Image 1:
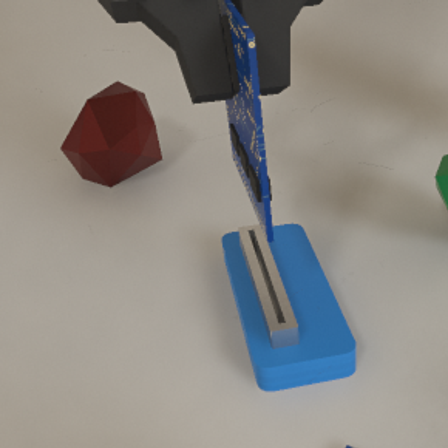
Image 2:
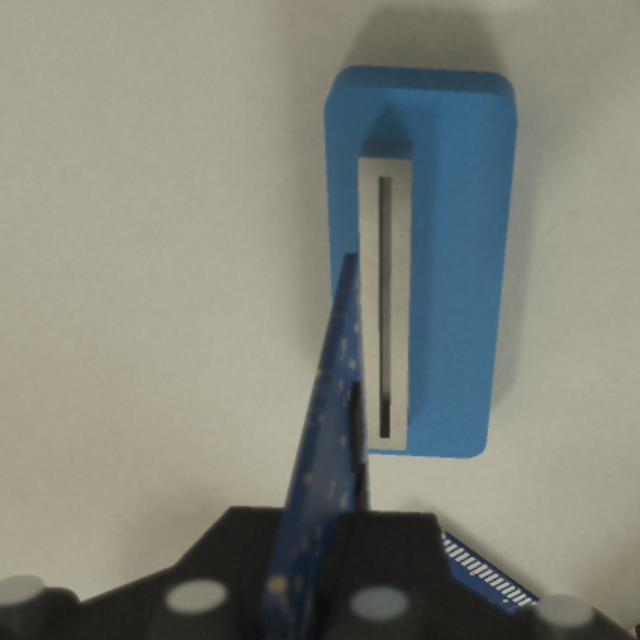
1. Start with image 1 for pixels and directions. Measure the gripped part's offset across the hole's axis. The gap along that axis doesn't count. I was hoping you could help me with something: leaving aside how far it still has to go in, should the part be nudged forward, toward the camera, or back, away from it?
forward
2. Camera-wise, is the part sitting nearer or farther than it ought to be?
farther
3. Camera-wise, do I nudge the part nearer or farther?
nearer
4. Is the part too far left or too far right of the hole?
left
